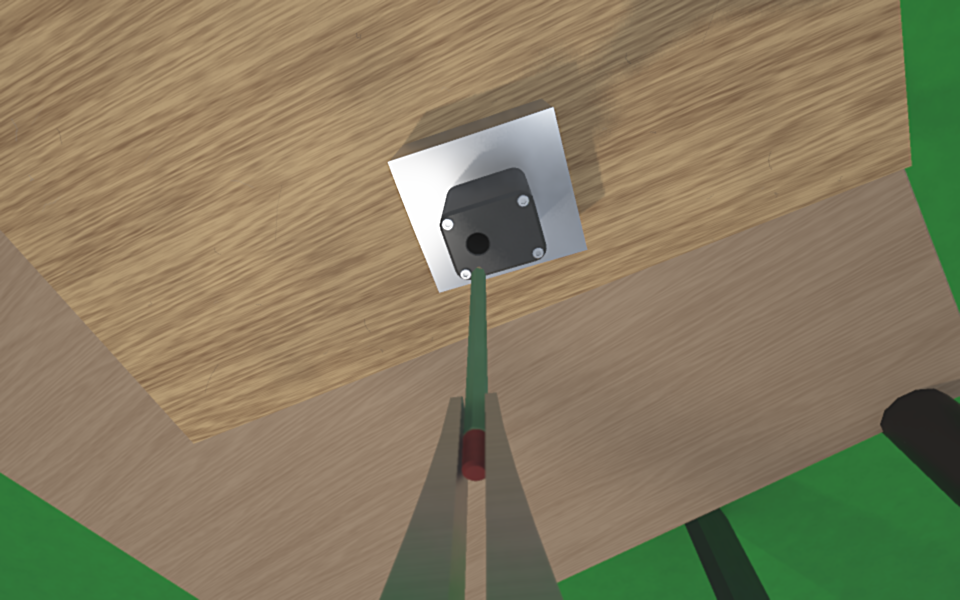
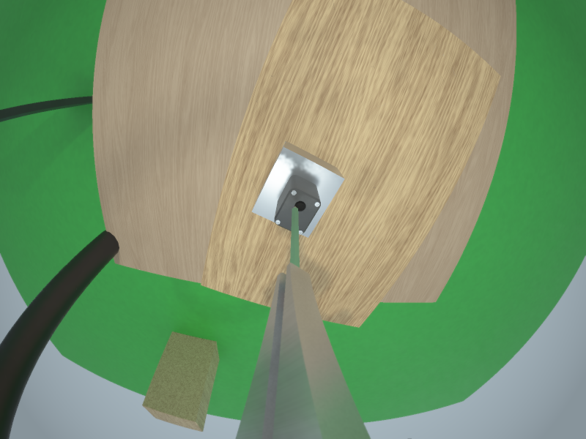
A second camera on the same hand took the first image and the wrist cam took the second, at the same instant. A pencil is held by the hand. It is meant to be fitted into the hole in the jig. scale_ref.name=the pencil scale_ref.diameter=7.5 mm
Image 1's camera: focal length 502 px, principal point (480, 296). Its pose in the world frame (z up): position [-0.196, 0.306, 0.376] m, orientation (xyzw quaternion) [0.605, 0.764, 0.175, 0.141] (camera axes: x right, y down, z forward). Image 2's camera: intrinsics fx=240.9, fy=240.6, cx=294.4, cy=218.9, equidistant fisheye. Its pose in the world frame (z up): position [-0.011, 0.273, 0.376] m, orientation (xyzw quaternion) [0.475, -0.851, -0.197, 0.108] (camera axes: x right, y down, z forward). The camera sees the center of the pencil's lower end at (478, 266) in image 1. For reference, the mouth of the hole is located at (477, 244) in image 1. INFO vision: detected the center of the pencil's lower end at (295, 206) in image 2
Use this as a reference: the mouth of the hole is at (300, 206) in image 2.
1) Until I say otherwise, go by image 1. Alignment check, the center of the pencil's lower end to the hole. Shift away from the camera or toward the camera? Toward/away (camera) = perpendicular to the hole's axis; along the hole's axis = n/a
toward

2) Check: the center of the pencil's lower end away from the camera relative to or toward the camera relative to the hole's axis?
away
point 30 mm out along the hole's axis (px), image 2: (300, 217)
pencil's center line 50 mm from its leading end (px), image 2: (295, 228)
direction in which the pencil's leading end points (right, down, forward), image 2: [0.00, -0.44, 0.90]
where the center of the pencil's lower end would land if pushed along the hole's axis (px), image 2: (295, 202)
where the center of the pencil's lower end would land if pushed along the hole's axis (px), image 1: (478, 257)
